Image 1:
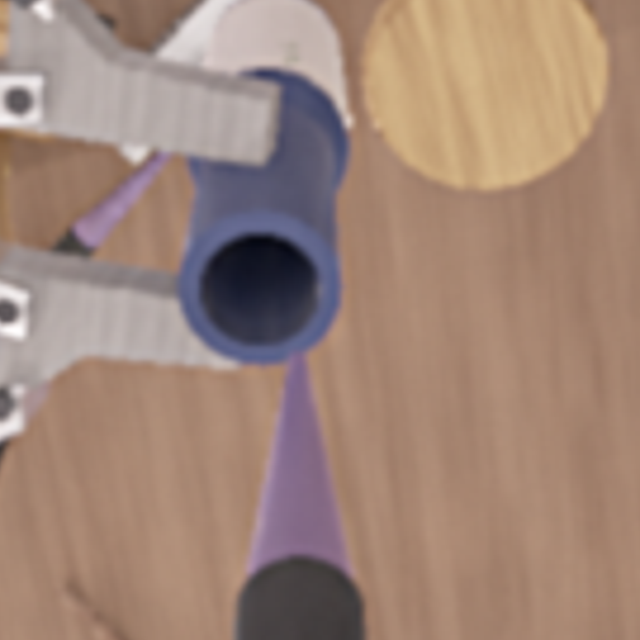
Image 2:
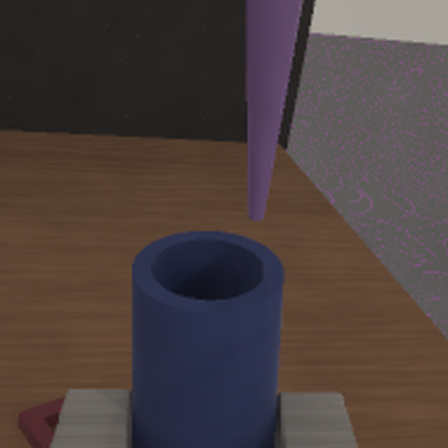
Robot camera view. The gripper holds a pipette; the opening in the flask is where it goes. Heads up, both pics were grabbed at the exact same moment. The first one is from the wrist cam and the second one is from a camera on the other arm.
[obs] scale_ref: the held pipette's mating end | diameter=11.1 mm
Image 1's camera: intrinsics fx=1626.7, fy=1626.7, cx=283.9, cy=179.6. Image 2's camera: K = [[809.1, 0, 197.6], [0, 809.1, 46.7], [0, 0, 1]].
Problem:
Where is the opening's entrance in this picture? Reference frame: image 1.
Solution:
[259, 290]

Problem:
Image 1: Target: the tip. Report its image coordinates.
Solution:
[298, 359]

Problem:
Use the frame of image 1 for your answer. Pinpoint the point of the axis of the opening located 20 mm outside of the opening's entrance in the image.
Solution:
[256, 352]

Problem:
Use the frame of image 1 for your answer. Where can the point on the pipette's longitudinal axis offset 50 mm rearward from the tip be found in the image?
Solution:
[299, 586]

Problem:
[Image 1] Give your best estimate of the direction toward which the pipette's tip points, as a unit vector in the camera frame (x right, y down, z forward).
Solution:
[0.01, -0.33, 0.94]

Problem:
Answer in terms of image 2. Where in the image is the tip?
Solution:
[255, 217]

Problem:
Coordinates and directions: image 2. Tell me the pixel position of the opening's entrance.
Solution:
[207, 267]

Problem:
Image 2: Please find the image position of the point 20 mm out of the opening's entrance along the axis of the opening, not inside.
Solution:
[211, 132]

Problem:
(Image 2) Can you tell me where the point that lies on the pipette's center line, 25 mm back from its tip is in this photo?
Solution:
[270, 49]

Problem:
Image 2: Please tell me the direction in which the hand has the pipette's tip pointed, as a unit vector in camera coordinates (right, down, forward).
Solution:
[-0.06, 0.96, 0.27]

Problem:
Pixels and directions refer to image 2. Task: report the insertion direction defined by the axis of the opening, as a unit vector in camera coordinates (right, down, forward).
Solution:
[-0.02, 0.96, 0.27]

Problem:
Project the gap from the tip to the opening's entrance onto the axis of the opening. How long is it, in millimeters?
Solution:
4.9 mm

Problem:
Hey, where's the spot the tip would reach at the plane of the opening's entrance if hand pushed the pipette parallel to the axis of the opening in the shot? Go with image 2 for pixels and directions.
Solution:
[254, 247]

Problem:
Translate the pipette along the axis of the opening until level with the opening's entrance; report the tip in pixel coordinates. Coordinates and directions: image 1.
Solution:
[298, 344]

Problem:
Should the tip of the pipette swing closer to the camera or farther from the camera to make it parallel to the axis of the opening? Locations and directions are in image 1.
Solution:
farther

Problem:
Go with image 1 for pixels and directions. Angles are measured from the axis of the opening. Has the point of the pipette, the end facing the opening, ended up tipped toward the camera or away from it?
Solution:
Toward the camera

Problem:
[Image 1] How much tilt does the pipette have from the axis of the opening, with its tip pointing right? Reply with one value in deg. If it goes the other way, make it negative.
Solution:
0

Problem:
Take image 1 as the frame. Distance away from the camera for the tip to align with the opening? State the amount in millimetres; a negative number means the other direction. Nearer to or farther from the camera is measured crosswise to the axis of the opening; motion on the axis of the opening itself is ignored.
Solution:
-7.3

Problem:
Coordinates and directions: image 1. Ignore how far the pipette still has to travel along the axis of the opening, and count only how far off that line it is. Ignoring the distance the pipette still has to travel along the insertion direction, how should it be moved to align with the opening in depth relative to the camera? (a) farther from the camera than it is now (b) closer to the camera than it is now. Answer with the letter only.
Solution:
b

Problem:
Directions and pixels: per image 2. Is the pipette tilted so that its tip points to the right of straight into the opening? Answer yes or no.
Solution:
no

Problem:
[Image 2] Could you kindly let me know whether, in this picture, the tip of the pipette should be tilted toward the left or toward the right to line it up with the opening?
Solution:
The tip should be tilted toward the right.

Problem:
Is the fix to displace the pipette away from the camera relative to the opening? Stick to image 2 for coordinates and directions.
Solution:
No
